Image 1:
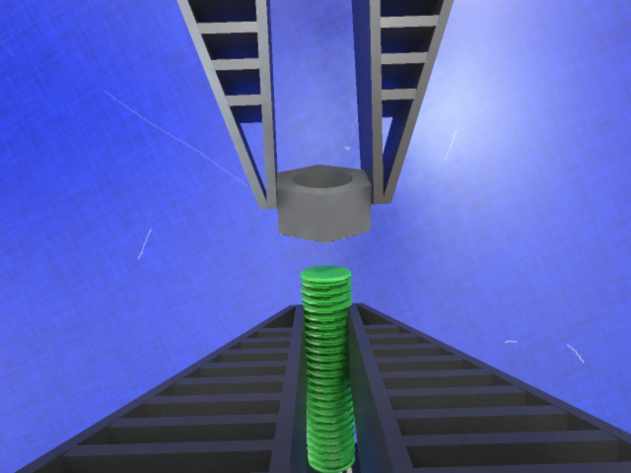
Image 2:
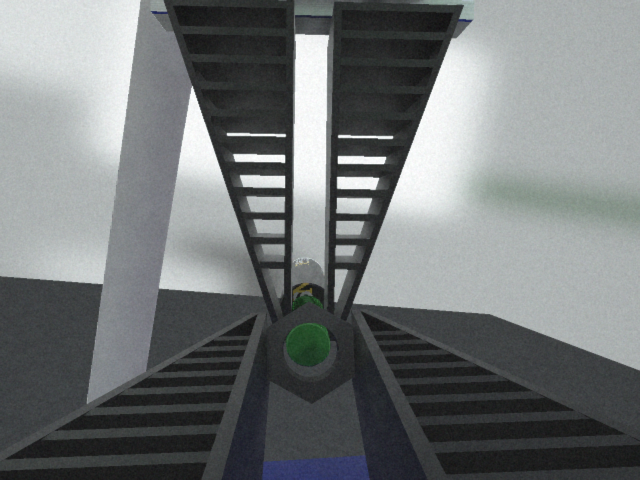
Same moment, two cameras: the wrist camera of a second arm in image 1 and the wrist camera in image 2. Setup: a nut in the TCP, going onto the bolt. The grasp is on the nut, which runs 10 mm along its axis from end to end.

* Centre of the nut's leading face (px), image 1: (323, 223)
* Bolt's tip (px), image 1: (325, 271)
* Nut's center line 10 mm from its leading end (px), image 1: (322, 179)
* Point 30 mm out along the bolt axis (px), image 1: (321, 137)
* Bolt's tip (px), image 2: (308, 345)
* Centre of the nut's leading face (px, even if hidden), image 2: (310, 349)
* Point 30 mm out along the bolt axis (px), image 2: (309, 381)
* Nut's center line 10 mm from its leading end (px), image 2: (310, 352)
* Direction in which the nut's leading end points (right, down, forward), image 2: [-0.02, 0.15, 0.99]
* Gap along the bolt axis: 11.6 mm
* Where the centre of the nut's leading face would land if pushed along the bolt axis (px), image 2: (309, 338)
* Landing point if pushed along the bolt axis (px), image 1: (324, 274)

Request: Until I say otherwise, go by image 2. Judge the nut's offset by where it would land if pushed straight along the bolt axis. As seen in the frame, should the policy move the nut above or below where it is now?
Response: Below

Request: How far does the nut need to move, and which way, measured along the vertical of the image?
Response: 1.9 mm toward the bottom

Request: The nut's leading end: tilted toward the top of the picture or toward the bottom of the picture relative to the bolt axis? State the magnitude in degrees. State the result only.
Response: Down, 11 deg

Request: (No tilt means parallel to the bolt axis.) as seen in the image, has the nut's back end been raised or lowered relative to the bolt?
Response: it's been raised.
